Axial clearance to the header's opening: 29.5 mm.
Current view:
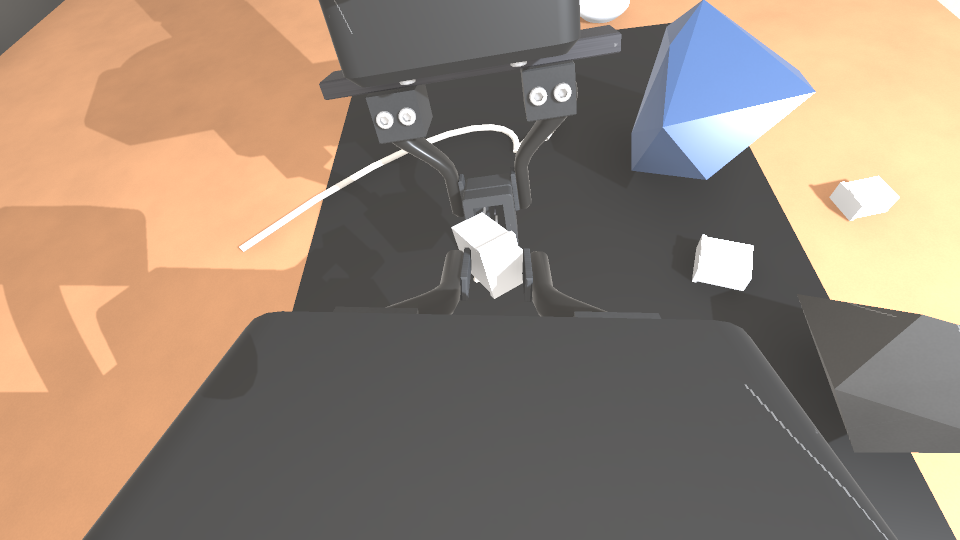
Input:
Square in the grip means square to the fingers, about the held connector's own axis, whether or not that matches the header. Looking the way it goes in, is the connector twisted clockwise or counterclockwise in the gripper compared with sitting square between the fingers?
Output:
It's twisted counterclockwise in the gripper.

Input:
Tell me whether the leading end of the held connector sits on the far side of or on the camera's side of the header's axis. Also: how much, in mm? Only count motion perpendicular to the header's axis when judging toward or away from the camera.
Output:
Camera's side, 9.2 mm

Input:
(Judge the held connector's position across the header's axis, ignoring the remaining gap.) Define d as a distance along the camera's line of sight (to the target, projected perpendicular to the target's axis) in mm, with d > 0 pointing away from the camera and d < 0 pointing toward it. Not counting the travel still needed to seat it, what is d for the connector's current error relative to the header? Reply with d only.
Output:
-9.2

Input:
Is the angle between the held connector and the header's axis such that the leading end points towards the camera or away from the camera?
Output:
Away

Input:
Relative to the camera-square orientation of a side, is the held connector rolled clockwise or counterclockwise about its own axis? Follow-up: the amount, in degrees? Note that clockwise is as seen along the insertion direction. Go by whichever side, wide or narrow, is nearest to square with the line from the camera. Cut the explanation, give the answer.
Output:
Clockwise, 26 degrees

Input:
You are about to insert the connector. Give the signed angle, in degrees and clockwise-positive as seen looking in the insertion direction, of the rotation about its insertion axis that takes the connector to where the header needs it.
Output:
+6°

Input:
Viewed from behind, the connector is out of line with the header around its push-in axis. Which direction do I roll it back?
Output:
Clockwise
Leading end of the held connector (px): (473, 240)
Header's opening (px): (491, 225)
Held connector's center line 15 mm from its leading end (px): (495, 259)
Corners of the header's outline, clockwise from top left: (472, 208), (502, 204), (508, 242), (479, 245)
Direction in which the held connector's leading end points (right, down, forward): [-0.47, -0.43, 0.77]
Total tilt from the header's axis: 30 degrees
